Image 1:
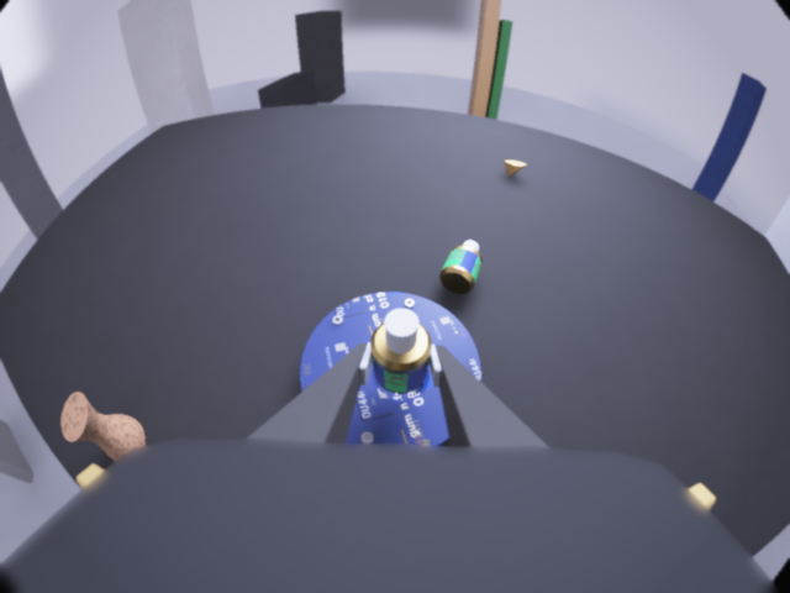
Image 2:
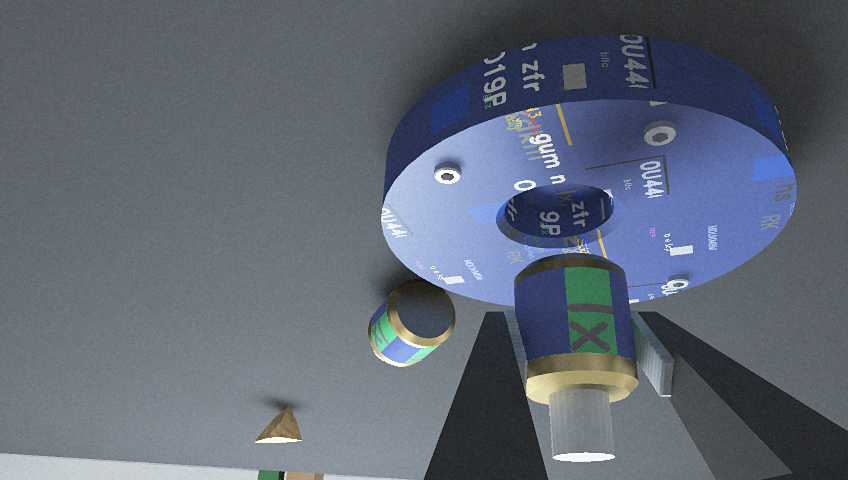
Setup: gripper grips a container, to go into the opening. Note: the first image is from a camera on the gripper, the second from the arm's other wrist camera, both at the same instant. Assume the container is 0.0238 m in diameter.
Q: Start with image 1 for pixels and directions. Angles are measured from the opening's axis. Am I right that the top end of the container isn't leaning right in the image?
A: Yes
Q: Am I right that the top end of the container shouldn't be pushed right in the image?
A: No
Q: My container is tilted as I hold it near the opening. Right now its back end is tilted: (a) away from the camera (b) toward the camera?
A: a
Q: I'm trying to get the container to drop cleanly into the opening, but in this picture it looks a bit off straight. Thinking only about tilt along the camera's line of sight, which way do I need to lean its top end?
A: Toward the camera
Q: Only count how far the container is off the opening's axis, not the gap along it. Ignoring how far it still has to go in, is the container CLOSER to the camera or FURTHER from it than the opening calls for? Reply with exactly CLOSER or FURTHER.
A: CLOSER
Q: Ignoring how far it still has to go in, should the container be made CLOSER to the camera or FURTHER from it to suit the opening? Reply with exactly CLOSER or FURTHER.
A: FURTHER
